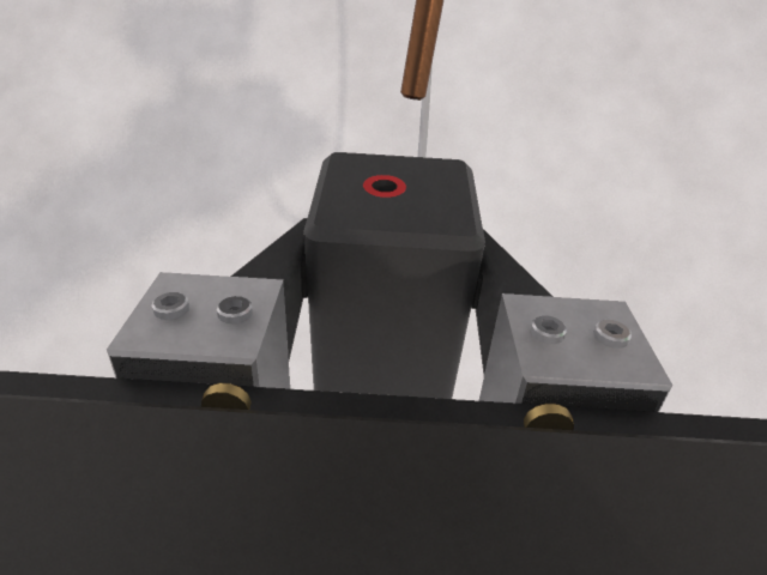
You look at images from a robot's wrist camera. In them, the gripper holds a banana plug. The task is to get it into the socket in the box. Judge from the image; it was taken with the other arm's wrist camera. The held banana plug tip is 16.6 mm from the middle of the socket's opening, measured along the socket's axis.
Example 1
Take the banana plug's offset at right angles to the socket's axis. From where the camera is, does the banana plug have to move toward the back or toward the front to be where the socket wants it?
back
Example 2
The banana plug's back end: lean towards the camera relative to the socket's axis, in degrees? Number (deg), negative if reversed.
-14
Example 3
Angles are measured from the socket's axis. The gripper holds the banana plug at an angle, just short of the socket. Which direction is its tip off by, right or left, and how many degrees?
Left, 6 degrees
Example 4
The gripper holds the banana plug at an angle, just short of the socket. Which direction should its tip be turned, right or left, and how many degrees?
Right, 6 degrees
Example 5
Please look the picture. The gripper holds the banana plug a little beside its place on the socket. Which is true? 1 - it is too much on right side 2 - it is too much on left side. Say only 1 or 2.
1
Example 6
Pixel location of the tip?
(412, 98)
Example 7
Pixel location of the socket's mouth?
(384, 186)
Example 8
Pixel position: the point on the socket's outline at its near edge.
(384, 192)
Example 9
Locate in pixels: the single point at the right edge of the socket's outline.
(397, 186)
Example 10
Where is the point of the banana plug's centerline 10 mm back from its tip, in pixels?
(425, 27)
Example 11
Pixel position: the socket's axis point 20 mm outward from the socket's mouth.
(391, 70)
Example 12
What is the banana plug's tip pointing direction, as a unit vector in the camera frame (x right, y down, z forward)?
[-0.16, 0.88, 0.45]
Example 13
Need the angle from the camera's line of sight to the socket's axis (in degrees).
60
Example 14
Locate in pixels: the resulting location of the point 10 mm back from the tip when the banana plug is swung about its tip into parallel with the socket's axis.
(418, 28)
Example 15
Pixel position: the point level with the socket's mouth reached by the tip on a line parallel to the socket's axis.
(404, 192)
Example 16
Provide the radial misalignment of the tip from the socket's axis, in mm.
4
